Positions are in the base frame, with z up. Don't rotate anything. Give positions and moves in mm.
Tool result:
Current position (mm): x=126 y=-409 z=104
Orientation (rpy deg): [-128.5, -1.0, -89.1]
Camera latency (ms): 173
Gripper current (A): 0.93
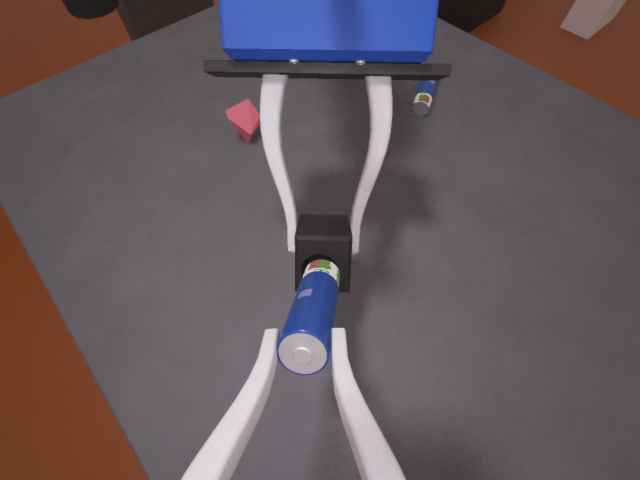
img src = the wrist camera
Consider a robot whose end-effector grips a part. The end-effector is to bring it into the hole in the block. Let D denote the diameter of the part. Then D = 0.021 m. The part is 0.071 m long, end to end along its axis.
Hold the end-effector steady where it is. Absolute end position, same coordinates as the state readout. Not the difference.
x=126 y=-409 z=104
